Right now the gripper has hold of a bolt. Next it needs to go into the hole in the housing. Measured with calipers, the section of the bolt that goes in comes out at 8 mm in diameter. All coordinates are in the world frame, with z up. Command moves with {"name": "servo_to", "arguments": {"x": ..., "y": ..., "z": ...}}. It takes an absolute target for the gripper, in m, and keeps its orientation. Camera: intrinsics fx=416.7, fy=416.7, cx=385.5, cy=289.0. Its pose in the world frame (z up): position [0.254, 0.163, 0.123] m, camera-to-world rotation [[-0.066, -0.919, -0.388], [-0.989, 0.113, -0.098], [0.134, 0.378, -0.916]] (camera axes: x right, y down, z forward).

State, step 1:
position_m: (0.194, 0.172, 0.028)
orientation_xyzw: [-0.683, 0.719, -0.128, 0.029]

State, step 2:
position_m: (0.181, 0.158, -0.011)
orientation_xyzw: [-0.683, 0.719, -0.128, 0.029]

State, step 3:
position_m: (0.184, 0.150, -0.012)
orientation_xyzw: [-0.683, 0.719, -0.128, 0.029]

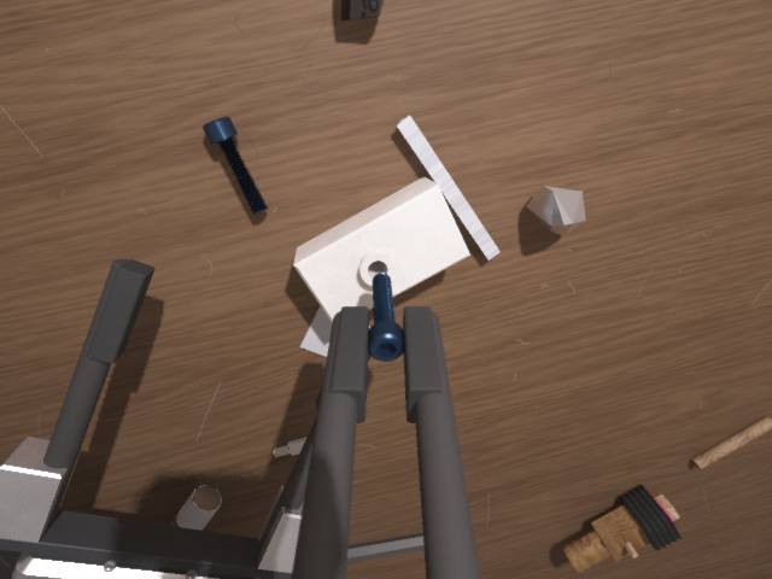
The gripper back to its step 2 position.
{"name": "servo_to", "arguments": {"x": 0.181, "y": 0.158, "z": -0.011}}
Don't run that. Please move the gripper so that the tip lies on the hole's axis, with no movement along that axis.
{"name": "servo_to", "arguments": {"x": 0.184, "y": 0.150, "z": -0.012}}
